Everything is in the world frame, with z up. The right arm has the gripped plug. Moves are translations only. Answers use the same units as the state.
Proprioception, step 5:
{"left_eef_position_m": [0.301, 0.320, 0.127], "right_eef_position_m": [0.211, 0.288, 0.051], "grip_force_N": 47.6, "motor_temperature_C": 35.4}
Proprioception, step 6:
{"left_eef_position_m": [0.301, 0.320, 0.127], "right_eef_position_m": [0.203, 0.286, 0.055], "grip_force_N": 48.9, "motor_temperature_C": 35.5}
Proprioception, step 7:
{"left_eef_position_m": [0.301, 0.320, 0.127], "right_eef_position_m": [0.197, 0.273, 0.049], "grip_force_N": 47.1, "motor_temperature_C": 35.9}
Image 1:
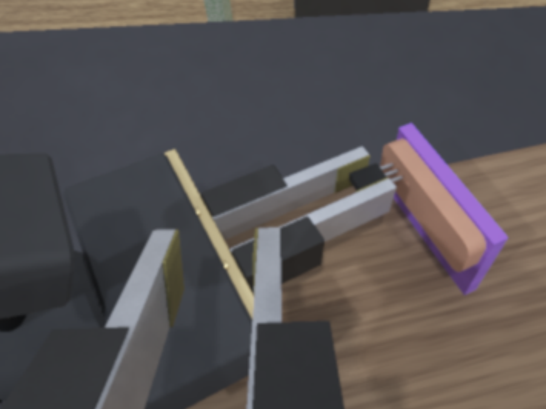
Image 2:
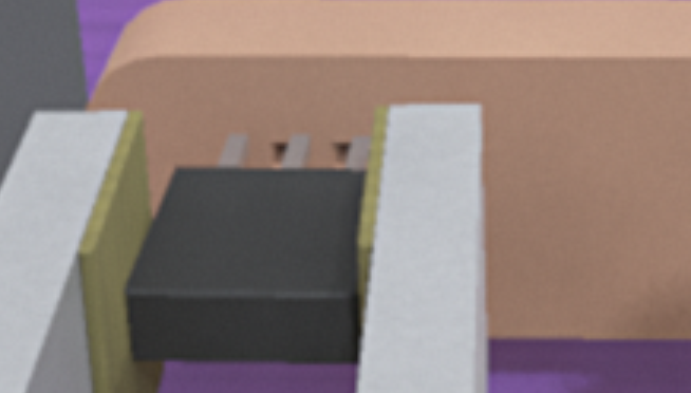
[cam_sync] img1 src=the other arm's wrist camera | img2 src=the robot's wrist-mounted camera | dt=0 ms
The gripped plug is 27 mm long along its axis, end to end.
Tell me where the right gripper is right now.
[0.197, 0.273, 0.049]

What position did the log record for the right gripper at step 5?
[0.211, 0.288, 0.051]

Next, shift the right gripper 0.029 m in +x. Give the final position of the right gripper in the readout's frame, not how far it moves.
[0.226, 0.273, 0.049]
